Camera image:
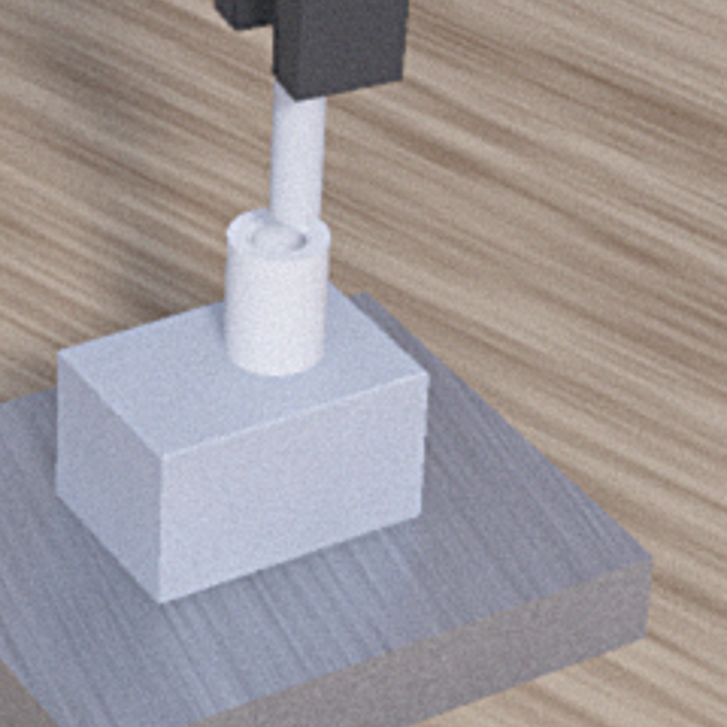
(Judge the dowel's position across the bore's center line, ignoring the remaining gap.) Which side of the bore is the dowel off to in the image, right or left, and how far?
Right, 1.8 mm

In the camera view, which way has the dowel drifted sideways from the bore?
To the right

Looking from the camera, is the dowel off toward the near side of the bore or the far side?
Near side

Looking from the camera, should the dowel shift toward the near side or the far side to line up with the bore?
Far side

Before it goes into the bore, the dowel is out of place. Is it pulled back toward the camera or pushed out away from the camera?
Pulled back
